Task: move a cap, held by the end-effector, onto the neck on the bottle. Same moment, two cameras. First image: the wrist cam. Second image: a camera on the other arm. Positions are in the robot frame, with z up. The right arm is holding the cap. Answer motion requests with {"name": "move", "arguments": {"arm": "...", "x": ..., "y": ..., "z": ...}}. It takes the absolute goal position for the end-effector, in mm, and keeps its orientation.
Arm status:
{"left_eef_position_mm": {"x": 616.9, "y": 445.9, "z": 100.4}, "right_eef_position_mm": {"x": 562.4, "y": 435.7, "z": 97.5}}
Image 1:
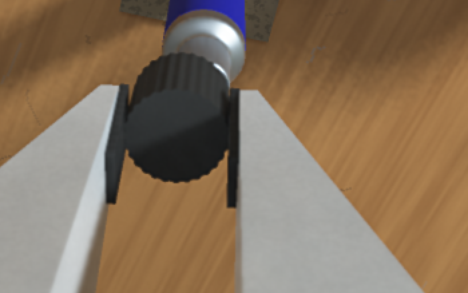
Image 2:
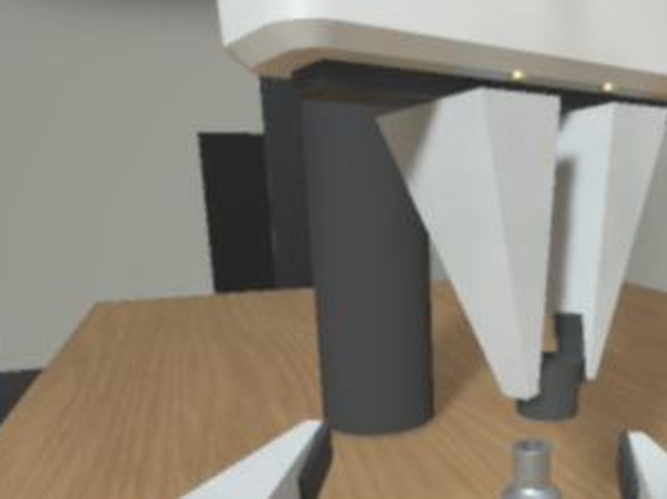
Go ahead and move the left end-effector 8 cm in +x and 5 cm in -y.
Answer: {"name": "move", "arguments": {"arm": "left", "x": 696.9, "y": 395.9, "z": 100.4}}
